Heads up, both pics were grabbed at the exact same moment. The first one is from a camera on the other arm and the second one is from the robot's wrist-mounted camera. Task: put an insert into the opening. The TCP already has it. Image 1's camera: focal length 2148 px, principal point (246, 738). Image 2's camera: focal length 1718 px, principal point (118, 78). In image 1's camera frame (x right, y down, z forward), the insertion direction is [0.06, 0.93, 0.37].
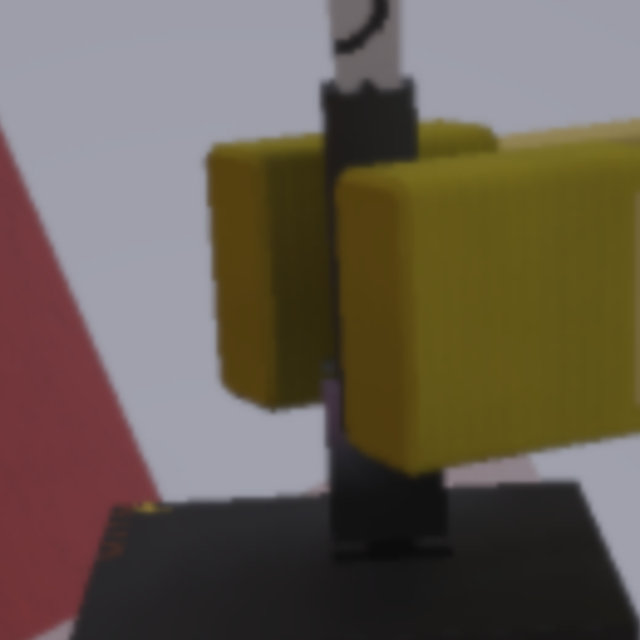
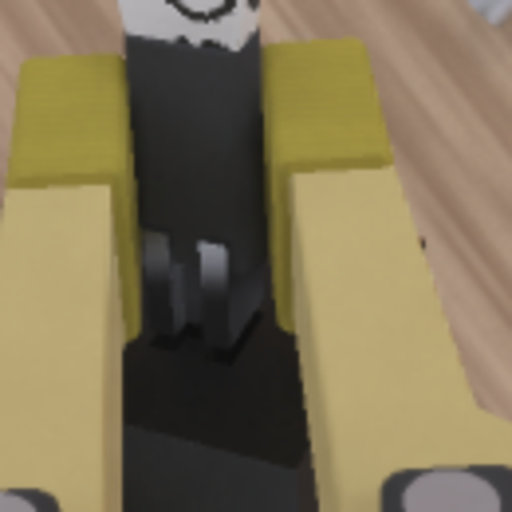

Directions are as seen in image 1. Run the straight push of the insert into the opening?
Yes. It's lined up and straight, so slide it straight in.
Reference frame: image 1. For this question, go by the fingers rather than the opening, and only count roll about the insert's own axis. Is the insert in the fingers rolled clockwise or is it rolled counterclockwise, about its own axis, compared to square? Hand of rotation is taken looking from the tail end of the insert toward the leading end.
Clockwise
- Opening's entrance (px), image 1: (390, 543)
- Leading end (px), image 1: (388, 524)
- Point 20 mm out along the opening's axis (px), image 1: (376, 195)
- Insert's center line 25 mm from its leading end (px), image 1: (366, 80)
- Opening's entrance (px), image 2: (207, 329)
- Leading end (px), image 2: (207, 316)
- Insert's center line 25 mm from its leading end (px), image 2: (190, 29)
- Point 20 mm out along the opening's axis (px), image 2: (193, 106)
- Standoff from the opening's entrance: 1.1 mm
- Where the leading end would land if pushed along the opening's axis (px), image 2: (207, 328)
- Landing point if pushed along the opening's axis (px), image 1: (389, 543)
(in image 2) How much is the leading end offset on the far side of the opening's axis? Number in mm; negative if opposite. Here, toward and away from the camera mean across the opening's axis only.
0.1
